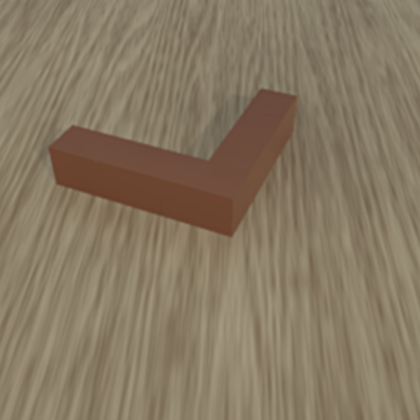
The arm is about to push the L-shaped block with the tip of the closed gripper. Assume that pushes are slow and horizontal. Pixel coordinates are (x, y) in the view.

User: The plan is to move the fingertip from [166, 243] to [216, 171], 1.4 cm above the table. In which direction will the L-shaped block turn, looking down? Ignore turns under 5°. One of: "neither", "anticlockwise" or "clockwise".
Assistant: anticlockwise
